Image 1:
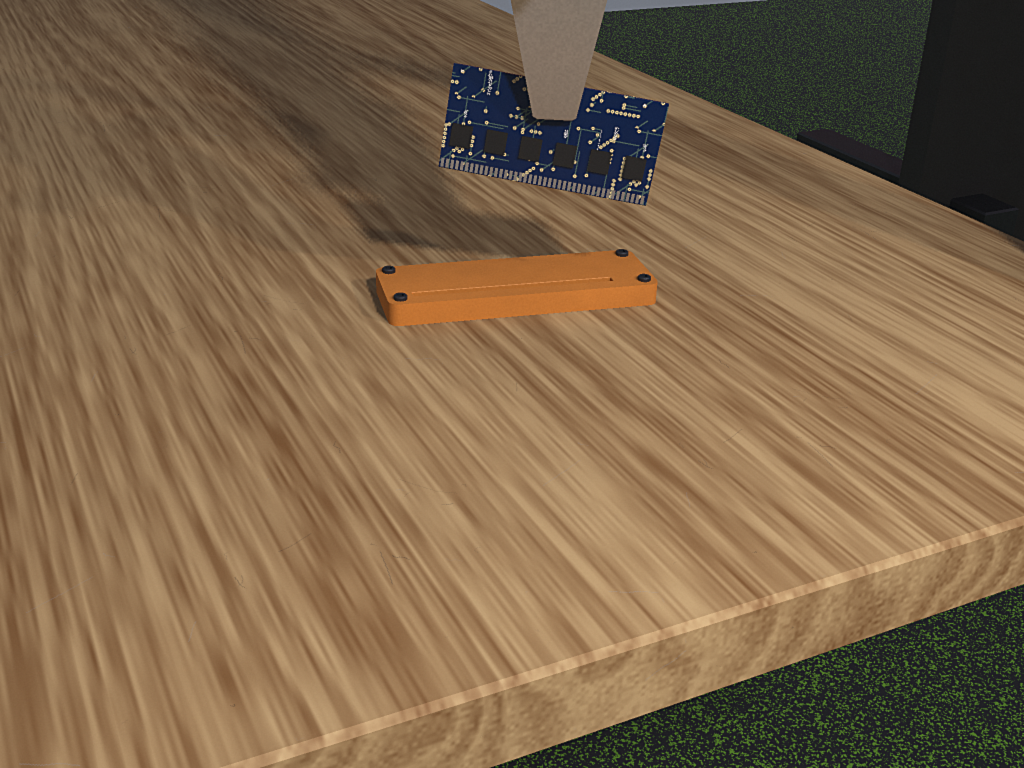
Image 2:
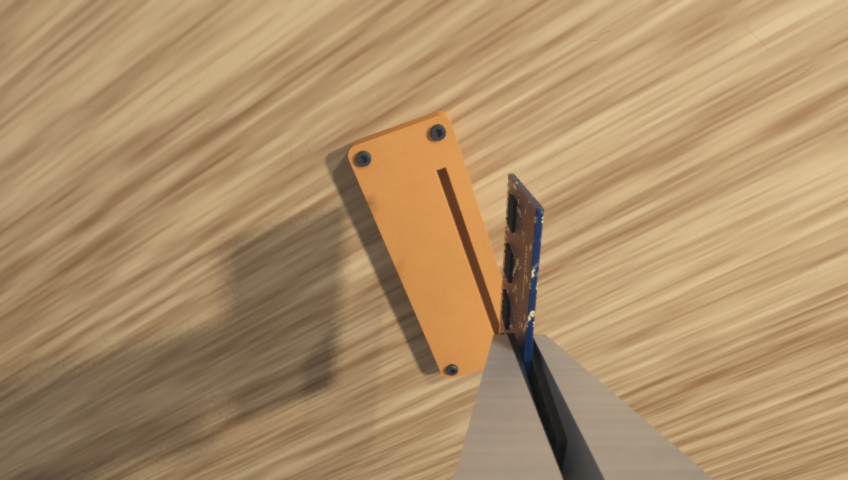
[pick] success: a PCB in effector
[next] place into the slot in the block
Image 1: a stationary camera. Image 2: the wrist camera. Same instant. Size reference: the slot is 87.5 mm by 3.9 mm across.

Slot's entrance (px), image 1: (514, 286)
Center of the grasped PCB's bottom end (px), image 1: (542, 185)
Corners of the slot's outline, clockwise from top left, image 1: (412, 292), (610, 277), (613, 280), (413, 296)
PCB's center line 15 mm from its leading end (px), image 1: (549, 150)
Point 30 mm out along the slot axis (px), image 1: (516, 219)
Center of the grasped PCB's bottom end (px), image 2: (502, 307)
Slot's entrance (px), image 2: (473, 265)
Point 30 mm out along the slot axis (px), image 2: (482, 305)
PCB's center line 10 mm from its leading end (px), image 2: (507, 322)
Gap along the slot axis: 46.6 mm
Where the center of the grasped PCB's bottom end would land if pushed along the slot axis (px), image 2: (485, 242)
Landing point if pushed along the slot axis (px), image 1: (537, 291)

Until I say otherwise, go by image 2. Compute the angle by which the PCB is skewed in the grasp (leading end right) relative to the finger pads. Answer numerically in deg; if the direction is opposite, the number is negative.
2

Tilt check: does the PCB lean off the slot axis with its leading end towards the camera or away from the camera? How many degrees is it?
8 deg away

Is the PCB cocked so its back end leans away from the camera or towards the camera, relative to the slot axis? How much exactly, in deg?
8 deg towards

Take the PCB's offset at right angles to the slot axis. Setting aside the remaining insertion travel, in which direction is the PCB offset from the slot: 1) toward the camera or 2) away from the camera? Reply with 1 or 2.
1

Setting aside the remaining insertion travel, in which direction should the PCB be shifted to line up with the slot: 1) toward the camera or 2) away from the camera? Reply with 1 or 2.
2

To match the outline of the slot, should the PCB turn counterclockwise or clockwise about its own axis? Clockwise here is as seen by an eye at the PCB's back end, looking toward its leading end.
Counterclockwise

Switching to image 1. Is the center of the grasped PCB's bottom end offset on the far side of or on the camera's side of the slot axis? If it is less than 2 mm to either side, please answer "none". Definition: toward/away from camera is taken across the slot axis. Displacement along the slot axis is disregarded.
Camera's side

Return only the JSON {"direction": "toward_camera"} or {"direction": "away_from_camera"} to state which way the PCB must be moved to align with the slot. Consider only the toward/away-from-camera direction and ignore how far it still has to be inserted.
{"direction": "away_from_camera"}
